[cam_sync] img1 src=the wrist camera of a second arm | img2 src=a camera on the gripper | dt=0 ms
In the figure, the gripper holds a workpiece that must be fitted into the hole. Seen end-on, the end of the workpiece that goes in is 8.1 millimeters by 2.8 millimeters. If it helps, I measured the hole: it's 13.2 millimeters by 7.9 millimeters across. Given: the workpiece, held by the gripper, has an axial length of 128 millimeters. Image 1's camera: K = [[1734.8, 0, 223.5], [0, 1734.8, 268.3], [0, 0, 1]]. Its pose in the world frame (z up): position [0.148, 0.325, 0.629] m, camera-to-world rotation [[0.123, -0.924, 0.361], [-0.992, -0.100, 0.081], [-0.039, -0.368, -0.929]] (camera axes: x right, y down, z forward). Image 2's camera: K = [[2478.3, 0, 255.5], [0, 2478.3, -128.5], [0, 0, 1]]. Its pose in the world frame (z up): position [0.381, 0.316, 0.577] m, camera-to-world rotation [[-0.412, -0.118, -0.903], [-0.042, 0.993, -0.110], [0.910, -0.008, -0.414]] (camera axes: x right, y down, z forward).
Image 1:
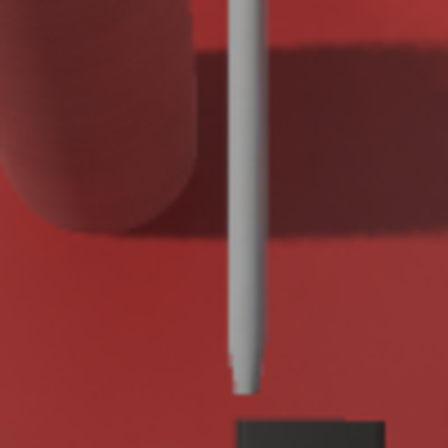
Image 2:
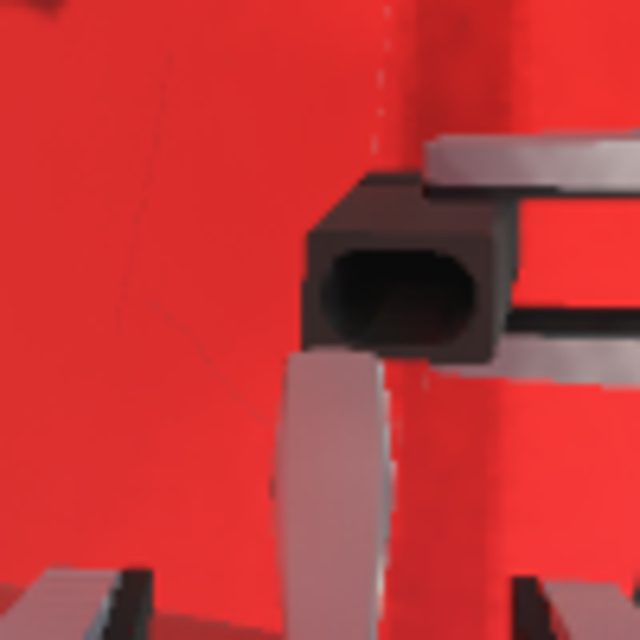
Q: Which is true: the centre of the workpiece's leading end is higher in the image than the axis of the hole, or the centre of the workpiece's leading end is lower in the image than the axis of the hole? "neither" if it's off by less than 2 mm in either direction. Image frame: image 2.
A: lower
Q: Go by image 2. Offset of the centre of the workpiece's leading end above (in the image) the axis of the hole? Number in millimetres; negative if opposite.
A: -5
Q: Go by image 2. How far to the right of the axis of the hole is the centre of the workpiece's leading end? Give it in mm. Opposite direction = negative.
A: -5
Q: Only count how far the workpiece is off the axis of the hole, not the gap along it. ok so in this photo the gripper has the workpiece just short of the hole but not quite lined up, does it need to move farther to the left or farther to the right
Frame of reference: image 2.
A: farther to the right
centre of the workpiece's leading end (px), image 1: (247, 391)
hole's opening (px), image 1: (310, 420)
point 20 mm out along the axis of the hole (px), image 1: (311, 160)
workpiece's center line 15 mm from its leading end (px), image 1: (247, 202)
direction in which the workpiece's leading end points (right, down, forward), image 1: [0.00, 1.00, 0.02]
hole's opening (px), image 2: (398, 297)
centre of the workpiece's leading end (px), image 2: (333, 360)
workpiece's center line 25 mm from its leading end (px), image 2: (332, 423)
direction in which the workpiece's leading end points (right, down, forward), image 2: [0.03, 0.01, 1.00]
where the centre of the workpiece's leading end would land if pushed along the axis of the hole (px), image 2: (337, 355)
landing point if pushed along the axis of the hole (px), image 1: (247, 420)
